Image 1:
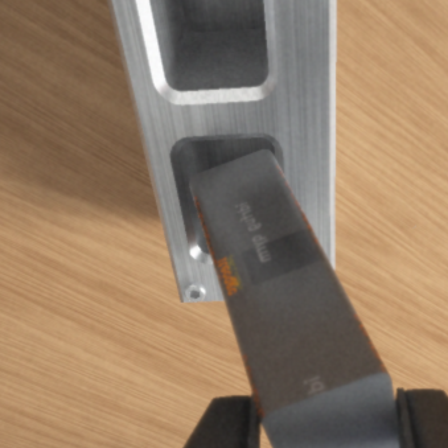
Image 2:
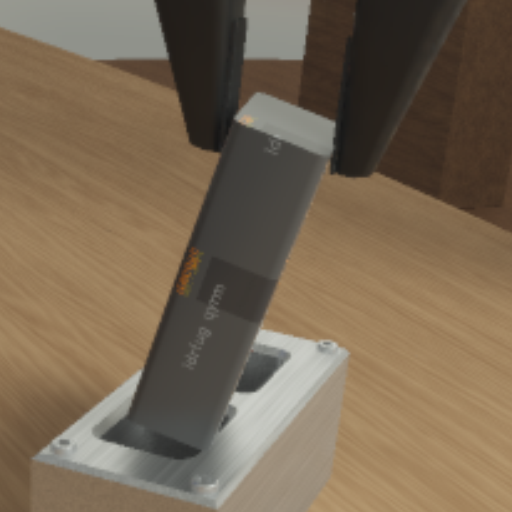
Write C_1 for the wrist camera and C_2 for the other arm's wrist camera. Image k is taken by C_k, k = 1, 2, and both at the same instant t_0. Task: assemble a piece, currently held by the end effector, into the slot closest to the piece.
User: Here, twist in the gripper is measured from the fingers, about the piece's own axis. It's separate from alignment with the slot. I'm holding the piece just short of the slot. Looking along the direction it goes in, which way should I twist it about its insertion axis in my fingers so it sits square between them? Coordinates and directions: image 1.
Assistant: Clockwise
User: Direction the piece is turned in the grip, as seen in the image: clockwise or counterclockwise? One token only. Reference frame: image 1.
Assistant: counterclockwise
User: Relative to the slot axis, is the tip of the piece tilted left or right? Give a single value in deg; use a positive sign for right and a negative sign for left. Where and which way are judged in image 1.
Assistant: -15
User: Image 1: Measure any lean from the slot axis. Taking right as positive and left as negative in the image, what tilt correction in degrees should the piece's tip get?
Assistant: 15°
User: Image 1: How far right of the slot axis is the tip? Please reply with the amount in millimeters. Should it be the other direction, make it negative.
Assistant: 3.8
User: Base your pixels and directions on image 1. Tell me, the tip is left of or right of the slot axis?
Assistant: Right
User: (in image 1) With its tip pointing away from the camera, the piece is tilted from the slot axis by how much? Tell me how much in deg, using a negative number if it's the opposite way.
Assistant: 3
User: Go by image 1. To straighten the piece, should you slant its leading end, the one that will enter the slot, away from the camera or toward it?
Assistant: toward
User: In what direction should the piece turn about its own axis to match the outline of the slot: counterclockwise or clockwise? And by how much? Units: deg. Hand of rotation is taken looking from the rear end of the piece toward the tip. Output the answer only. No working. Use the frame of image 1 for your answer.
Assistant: Clockwise, 11 degrees
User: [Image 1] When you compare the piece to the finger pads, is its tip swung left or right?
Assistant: Left
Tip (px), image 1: [246, 216]
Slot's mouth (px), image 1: [232, 204]
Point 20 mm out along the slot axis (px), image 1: [227, 249]
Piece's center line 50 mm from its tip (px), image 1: [299, 346]
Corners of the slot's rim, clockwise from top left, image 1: [175, 145], [273, 140], [282, 255], [198, 259]
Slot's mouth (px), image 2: [166, 420]
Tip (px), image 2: [180, 407]
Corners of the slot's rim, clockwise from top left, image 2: [94, 434], [150, 387], [233, 407], [184, 457]
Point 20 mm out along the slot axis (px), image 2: [172, 344]
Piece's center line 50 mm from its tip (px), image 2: [250, 225]
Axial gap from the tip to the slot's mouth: 4.7 mm
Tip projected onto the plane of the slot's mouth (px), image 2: [179, 424]
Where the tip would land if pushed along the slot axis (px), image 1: [247, 206]
